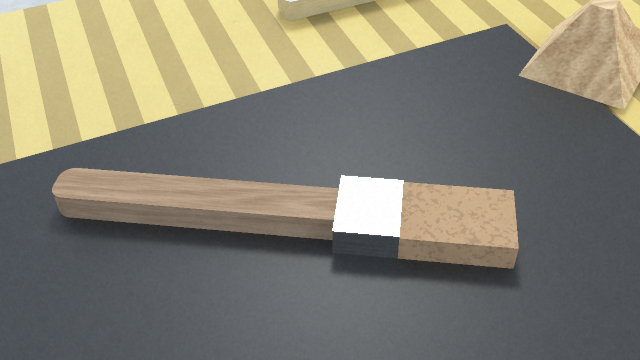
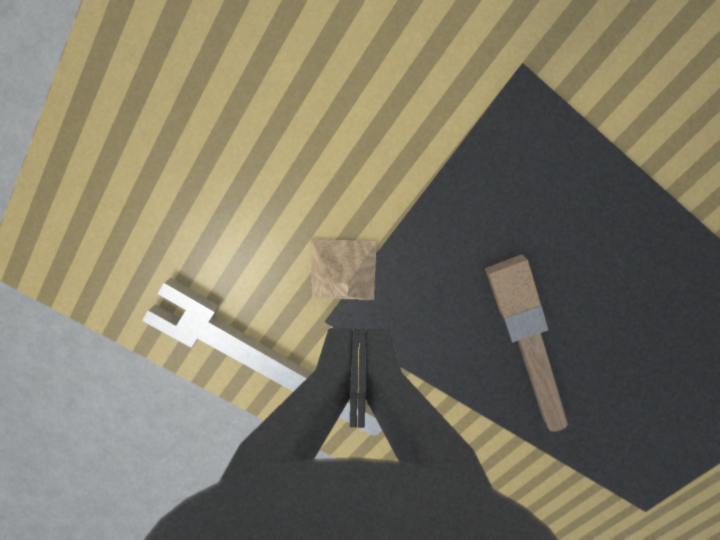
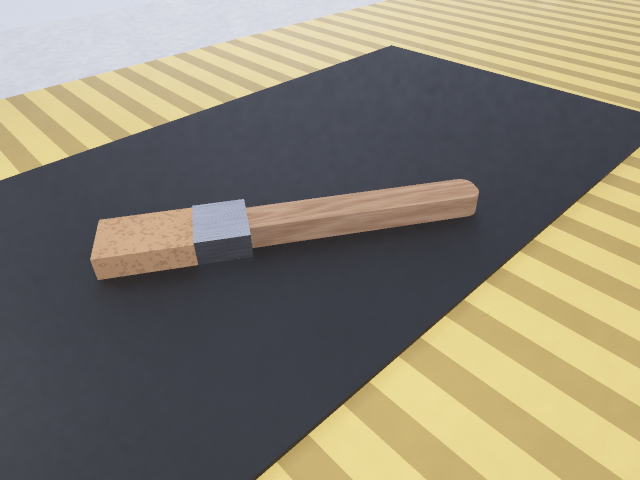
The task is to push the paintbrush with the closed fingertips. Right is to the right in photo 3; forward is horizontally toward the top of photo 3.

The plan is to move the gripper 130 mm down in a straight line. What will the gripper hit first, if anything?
Nothing
